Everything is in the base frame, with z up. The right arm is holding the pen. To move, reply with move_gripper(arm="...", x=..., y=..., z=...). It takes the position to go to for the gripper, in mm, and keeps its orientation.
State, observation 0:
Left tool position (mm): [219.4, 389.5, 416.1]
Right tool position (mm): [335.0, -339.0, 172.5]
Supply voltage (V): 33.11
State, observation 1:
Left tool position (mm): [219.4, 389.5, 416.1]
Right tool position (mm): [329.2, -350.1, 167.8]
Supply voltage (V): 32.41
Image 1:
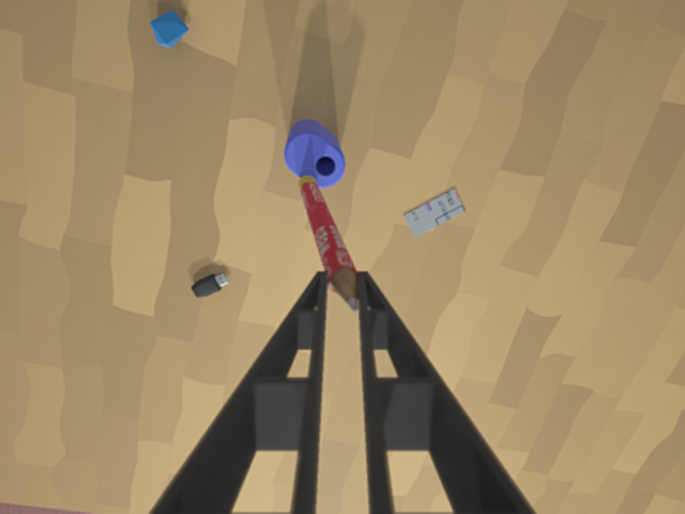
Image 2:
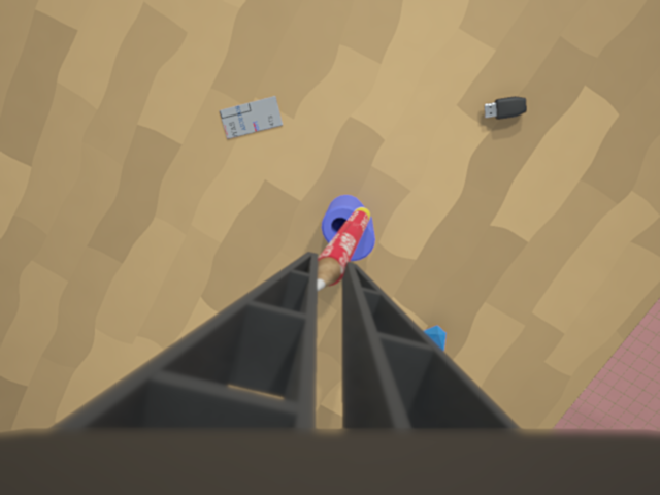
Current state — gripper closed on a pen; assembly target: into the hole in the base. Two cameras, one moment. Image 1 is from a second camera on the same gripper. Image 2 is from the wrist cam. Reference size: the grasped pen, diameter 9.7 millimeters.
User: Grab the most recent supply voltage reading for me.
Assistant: 32.41 V
